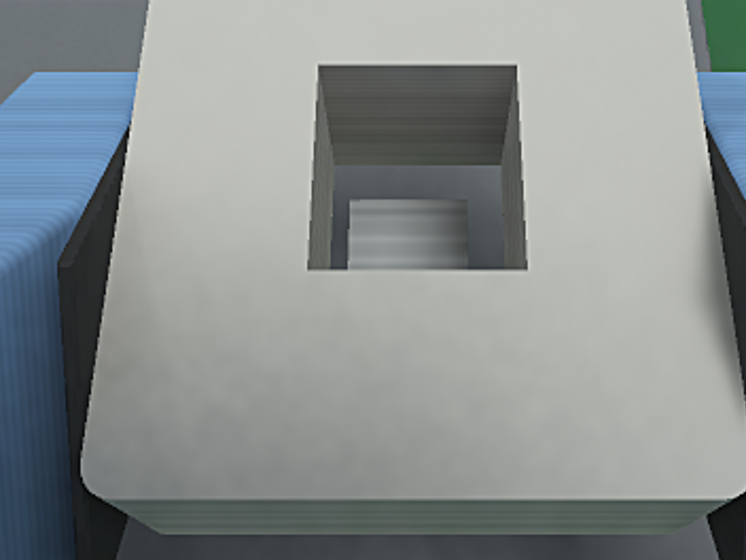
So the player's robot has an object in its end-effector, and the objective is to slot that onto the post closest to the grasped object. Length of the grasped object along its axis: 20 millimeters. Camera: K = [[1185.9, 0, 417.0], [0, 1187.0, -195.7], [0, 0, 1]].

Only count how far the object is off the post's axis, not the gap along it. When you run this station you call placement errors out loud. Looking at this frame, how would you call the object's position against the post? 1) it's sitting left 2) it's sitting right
2
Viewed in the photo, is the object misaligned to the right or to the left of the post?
Right
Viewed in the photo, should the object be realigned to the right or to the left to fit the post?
Left
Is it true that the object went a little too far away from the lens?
No
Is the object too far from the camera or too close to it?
Too close to the camera, by 1.4 mm.
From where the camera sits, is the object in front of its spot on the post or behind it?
in front
